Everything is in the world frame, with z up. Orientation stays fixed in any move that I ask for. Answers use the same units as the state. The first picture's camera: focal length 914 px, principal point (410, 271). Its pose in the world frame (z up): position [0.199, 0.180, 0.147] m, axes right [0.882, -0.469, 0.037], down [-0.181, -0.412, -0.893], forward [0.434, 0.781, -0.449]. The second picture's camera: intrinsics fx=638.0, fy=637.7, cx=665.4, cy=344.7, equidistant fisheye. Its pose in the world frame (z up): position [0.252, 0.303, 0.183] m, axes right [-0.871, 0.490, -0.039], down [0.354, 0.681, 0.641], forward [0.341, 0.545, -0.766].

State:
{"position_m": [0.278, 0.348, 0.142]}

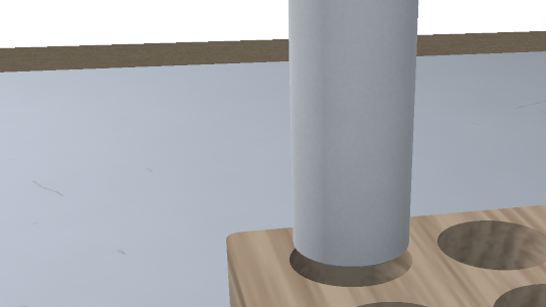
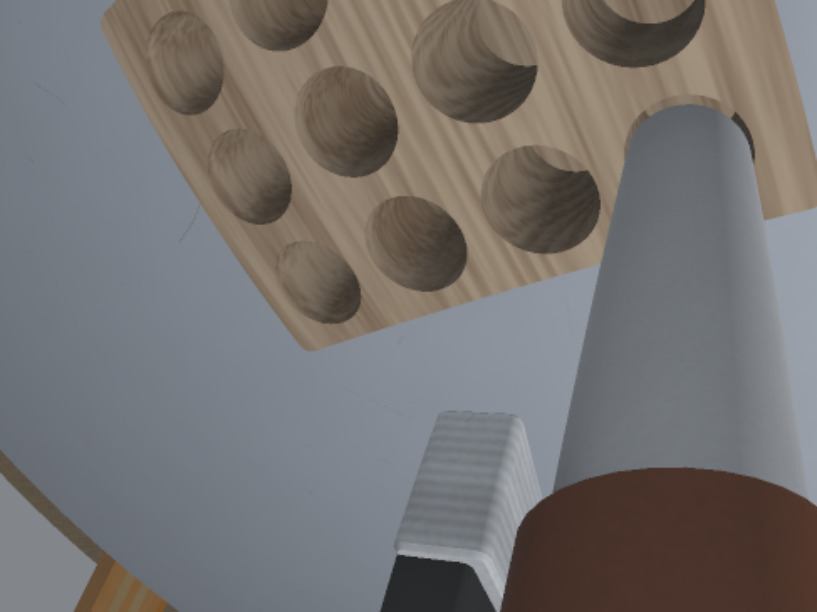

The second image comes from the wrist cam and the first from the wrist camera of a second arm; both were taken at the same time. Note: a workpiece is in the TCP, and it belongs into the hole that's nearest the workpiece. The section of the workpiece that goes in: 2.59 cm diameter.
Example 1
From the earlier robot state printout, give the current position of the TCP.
[0.278, 0.348, 0.142]
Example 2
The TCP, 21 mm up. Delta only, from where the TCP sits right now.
[0.000, 0.000, 0.021]
